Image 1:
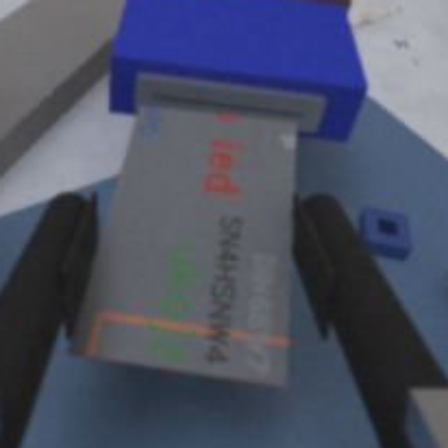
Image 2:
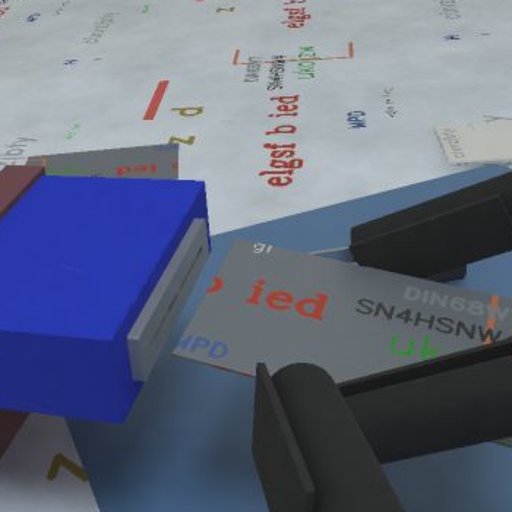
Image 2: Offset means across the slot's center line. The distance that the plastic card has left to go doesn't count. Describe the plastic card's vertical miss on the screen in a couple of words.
Too far up
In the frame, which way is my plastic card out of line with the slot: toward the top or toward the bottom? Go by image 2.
top
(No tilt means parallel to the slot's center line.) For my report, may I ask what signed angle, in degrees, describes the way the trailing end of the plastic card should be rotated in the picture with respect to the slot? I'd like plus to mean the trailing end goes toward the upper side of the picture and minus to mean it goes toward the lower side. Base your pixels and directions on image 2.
+9.1°
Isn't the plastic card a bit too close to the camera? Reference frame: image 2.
Yes
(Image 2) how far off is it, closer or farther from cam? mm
closer, 5.9 mm
